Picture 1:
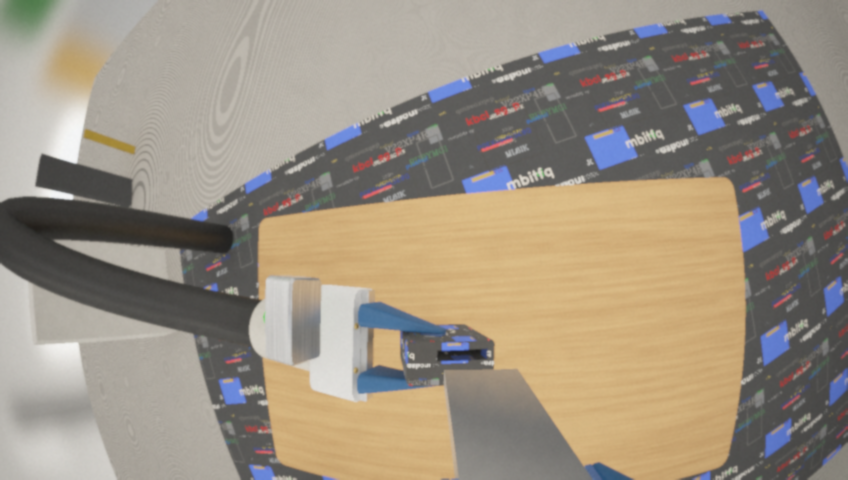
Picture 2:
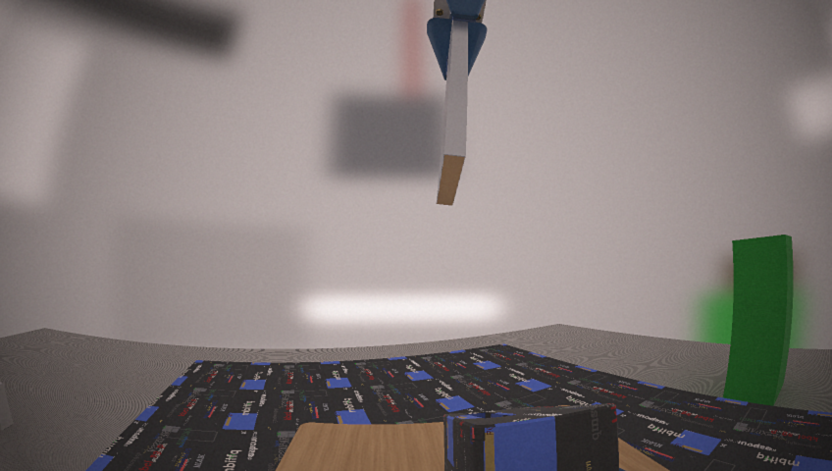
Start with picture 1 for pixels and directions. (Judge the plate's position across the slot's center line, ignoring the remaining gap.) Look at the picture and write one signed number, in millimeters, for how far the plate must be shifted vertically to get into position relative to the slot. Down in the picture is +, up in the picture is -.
+8.0 mm
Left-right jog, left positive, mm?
-9.5 mm
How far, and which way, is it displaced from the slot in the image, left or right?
9.5 mm left
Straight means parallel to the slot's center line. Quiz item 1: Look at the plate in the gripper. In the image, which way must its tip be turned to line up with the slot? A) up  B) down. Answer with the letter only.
B
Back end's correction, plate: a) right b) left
a
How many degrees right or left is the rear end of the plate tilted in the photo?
8° left.
